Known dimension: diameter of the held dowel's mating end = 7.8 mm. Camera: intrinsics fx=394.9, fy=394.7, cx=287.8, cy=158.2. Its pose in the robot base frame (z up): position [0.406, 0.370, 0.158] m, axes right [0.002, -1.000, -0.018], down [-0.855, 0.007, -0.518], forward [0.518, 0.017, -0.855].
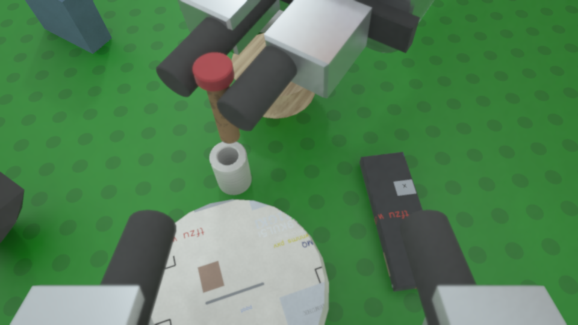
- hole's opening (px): (227,155)
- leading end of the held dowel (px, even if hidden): (230,137)
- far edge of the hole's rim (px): (225,146)
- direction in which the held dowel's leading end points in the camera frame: [0.02, 0.52, 0.86]
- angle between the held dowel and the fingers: 85.3 deg
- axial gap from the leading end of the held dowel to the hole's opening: 11 mm
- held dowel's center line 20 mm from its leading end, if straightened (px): (222,104)
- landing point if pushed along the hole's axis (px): (234,152)
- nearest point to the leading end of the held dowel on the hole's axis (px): (223,140)
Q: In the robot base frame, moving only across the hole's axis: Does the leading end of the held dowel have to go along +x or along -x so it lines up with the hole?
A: -x
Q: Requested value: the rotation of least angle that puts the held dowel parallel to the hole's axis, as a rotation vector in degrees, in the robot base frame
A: [0, 0, 0]
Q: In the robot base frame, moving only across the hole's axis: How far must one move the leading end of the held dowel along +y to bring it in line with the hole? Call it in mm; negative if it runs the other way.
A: 3
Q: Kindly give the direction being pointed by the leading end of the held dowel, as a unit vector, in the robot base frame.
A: [0.00, 0.00, -1.00]
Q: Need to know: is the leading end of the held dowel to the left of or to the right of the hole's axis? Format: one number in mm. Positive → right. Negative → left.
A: 3
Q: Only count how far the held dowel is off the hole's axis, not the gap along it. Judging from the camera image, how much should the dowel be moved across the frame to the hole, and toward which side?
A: 3 mm toward the left
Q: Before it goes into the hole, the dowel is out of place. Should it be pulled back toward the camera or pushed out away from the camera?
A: Pulled back
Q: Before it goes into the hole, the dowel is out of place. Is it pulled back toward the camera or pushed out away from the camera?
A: Pushed out
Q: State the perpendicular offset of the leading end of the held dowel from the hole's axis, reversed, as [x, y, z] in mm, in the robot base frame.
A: [-1.6, 2.6, 0.0]
